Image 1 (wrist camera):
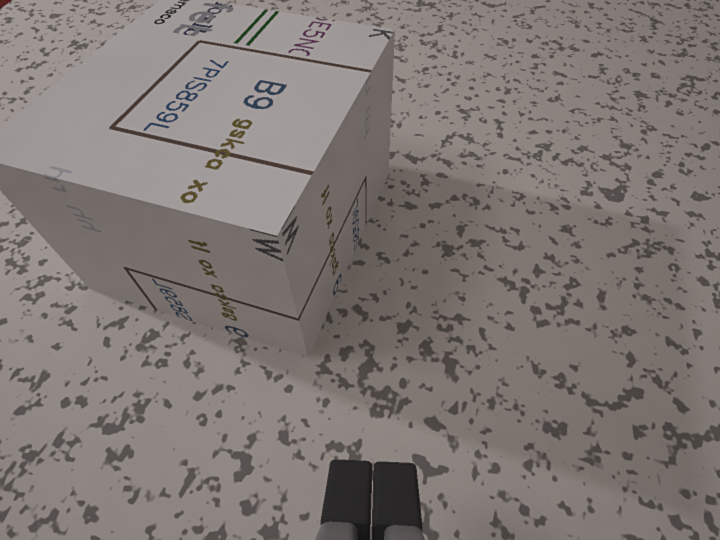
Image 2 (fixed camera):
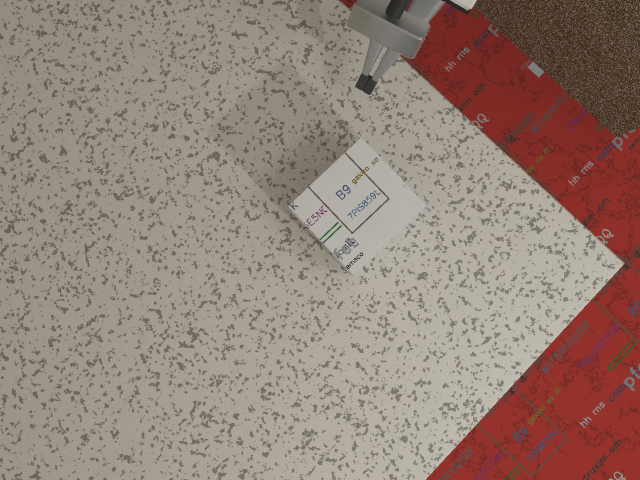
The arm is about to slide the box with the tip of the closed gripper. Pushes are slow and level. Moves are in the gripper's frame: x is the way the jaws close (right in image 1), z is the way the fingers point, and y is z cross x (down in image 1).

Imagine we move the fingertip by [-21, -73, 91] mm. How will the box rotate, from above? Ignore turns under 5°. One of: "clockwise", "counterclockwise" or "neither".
counterclockwise

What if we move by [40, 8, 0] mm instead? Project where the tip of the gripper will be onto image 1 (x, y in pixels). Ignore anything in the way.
[561, 516]

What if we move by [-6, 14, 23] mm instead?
[351, 457]

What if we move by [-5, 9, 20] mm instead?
[355, 447]

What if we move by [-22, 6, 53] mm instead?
[309, 376]

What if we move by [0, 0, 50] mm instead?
[376, 364]

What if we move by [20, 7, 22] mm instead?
[451, 443]

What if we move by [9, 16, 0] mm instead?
[412, 539]
